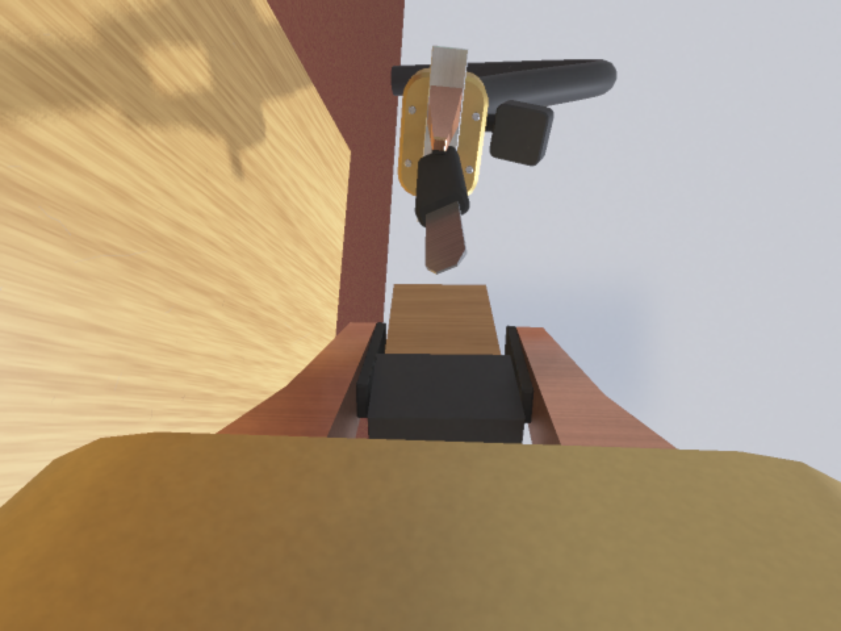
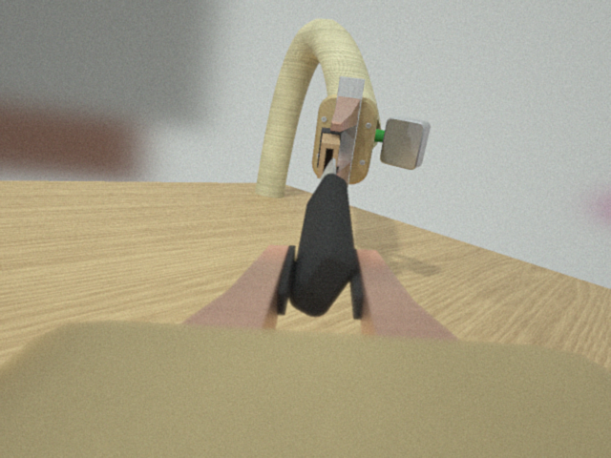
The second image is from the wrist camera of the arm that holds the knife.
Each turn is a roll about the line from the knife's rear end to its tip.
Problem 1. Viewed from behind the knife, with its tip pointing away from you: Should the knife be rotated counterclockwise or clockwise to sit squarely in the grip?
Counterclockwise
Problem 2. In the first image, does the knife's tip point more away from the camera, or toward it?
Toward
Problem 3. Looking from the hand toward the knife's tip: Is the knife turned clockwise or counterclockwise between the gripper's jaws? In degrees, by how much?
Clockwise, 29°
